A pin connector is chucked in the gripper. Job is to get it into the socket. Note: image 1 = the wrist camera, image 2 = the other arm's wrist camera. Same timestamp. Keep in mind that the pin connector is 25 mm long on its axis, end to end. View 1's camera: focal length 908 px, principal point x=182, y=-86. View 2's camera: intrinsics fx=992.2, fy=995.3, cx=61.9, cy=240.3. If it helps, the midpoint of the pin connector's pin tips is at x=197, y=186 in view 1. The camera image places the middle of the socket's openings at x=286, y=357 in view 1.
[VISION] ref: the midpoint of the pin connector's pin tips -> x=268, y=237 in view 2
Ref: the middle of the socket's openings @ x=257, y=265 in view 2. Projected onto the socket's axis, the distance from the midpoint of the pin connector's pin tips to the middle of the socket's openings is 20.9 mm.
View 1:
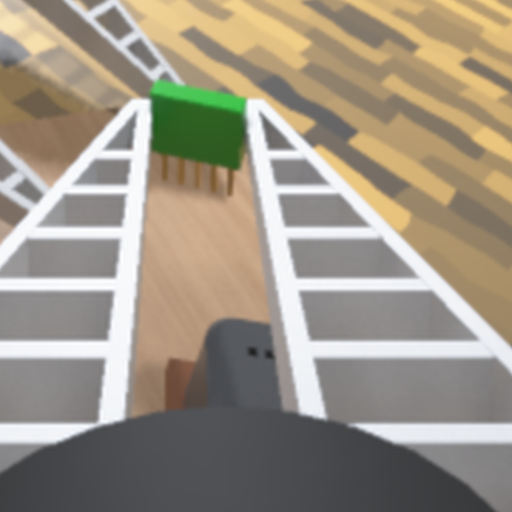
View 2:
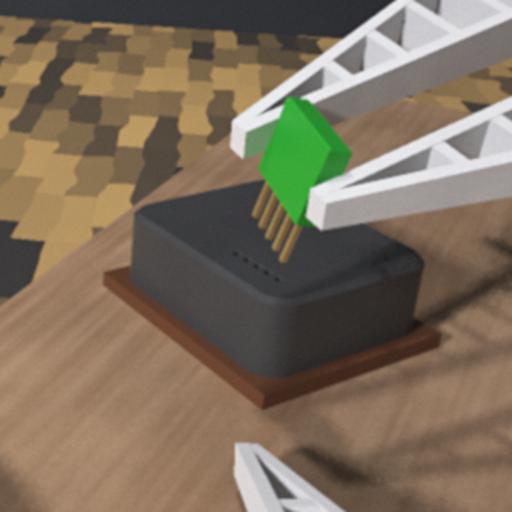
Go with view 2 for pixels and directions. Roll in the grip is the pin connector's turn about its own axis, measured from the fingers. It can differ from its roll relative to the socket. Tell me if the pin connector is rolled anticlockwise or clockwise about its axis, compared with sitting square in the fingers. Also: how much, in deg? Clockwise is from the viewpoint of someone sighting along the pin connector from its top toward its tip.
Clockwise, 16.7°

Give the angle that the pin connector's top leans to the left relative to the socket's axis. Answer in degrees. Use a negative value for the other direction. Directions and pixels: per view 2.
-14.1

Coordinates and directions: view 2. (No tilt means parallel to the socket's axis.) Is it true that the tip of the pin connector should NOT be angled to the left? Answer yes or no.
yes

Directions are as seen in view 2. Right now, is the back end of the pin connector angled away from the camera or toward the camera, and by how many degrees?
Toward the camera, 5.6 degrees

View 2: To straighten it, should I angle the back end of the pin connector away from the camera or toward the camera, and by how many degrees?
Away from the camera, 5.6 degrees

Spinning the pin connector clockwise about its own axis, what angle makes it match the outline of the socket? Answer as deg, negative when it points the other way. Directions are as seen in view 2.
-16.7

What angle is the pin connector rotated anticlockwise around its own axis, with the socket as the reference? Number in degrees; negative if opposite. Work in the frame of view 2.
-16.7

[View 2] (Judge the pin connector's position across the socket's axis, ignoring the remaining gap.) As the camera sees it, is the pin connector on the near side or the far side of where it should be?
the near side

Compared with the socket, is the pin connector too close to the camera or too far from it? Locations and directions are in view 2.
Too close
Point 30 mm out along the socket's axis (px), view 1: x=332, y=245
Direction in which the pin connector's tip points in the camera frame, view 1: [0.00, 0.86, 0.51]
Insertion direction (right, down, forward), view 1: [-0.24, 0.89, 0.40]
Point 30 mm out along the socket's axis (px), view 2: x=273, y=138
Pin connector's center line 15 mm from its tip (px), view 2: x=298, y=170
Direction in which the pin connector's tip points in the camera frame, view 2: [-0.24, 0.80, 0.55]
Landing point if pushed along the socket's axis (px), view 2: x=255, y=334
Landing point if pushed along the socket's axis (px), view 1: x=173, y=260

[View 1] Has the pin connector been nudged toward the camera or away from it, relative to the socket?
Away from it

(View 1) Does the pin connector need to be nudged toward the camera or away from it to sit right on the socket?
Toward it
